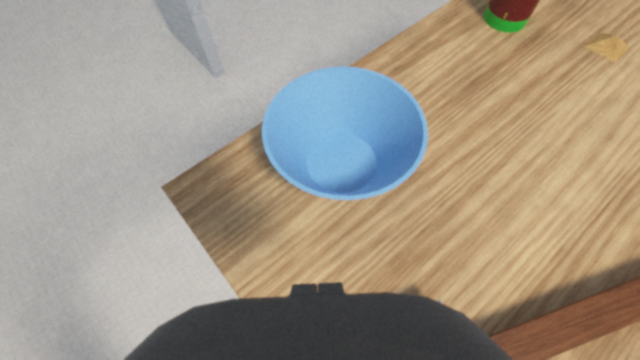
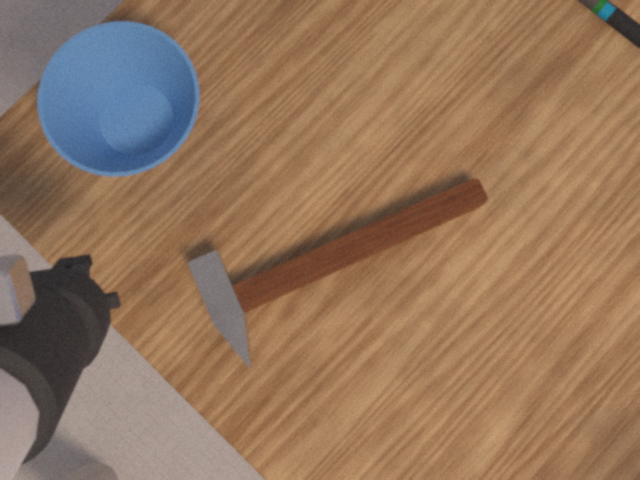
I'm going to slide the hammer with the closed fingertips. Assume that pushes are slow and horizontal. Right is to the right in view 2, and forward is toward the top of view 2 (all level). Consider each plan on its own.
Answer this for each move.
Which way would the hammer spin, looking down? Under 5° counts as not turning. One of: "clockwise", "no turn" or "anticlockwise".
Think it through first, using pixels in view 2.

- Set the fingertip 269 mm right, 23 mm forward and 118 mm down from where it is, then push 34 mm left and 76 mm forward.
Center of mass: [241, 294]
Path: [432, 250] to [391, 166]
Looking along the push, its line passes 167 mm right of the center of mass.
Pushing on the right turns it counterclockwise.
Answer: anticlockwise

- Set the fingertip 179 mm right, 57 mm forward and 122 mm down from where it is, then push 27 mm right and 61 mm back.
Center of mass: [241, 294]
Path: [328, 214] to [359, 282]
Looking along the push, its line passes 98 mm left of the center of mass.
Pushing on the left turns it clockwise.
Answer: clockwise

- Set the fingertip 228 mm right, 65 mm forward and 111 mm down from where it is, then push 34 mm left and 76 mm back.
Center of mass: [241, 294]
Path: [384, 201] to [346, 288]
Looking along the push, its line passes 81 mm left of the center of mass.
Pushing on the left turns it clockwise.
Answer: clockwise

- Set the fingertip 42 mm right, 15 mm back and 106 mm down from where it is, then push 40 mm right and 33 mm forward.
Center of mass: [241, 294]
Path: [168, 293] to [216, 255]
Looking along the push, its line passes 38 mm left of the center of mass.
Pushing on the left turns it clockwise.
Answer: clockwise

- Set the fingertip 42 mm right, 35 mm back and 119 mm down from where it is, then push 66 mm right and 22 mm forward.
Center of mass: [241, 294]
Path: [170, 317] to [246, 292]
Looking along the push, its line passes 1 mm left of the center of mass.
That leaves almost no lever to turn it.
Answer: no turn

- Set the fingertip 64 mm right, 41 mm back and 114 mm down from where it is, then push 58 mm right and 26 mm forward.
Center of mass: [241, 294]
Path: [194, 324] to [262, 294]
Looking along the push, its line passes 8 mm right of the center of mass.
Pushing on the right turns it counterclockwise.
Answer: anticlockwise
